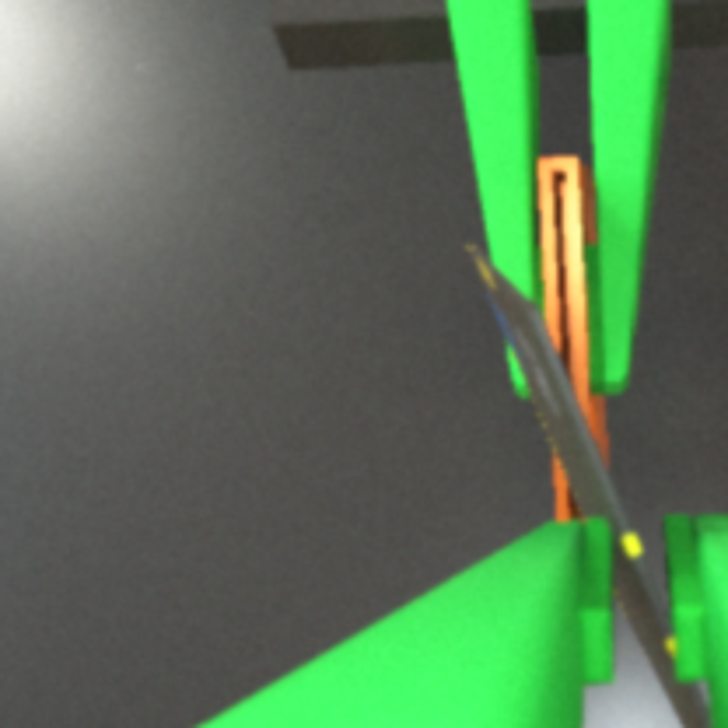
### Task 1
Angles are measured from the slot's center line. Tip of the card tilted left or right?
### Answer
Left
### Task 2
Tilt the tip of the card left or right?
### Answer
Right
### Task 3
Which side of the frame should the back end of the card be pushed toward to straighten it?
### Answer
Left
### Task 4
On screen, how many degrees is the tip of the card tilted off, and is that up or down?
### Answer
4°, up
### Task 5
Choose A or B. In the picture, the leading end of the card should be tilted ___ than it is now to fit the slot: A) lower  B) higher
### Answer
A
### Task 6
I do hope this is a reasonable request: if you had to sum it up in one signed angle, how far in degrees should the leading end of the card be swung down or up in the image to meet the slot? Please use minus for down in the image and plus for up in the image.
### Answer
-4°
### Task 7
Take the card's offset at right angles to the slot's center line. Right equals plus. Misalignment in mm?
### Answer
-2.1 mm
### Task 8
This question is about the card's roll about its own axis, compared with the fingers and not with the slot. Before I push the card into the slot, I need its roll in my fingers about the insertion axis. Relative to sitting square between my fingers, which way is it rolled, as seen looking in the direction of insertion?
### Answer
Counterclockwise
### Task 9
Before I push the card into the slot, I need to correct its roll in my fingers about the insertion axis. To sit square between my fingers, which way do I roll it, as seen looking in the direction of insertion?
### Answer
Clockwise
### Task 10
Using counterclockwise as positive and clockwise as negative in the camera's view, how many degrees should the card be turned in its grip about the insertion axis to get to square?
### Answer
-20°
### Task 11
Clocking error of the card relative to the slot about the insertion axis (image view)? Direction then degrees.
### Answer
CCW 20 deg
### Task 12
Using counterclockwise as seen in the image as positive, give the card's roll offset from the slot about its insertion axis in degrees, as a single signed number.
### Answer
20
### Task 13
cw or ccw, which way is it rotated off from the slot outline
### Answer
ccw
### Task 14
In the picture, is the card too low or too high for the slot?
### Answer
It's too low in the picture.
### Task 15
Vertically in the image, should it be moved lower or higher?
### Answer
Higher
